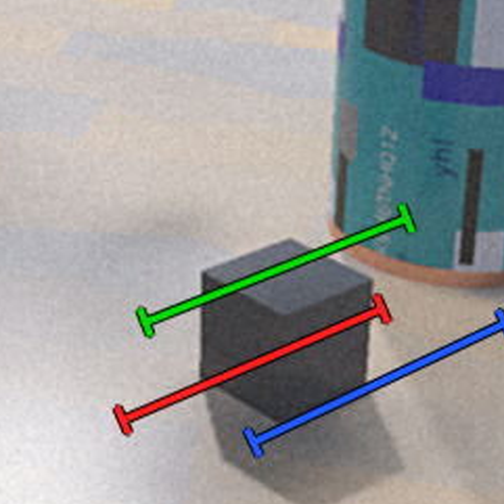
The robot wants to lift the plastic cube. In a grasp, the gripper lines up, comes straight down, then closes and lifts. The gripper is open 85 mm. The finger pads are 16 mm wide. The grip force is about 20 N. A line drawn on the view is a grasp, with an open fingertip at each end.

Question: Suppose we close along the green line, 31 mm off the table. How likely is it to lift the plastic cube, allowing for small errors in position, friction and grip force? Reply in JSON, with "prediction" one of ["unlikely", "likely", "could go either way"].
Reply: {"prediction": "unlikely"}
